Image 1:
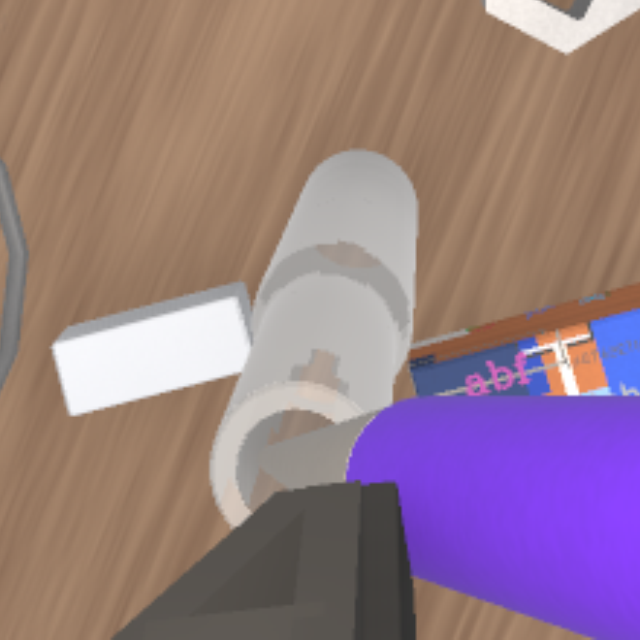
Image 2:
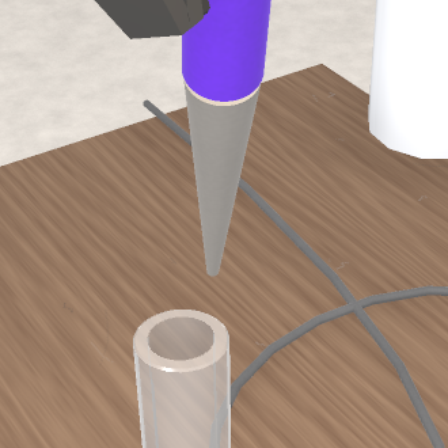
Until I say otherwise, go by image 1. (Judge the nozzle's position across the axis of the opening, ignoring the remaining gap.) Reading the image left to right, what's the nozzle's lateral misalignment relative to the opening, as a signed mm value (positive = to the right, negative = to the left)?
-3 mm
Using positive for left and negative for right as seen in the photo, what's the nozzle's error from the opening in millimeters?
+3 mm
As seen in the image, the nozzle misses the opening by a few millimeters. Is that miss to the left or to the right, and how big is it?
To the left, 3 mm
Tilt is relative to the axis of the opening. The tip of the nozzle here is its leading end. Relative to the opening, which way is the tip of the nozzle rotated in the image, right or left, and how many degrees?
Left, 12 degrees
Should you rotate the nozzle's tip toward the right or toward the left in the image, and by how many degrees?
Toward the right, 12°
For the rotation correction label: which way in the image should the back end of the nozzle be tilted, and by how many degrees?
Left, 12°
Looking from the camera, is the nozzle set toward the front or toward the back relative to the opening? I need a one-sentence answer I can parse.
It is set toward the front.
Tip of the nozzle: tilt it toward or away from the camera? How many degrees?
Toward, 19°
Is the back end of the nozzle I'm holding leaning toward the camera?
Yes.
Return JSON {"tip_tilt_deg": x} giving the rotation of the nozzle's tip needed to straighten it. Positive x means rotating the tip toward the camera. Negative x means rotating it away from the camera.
{"tip_tilt_deg": 19}
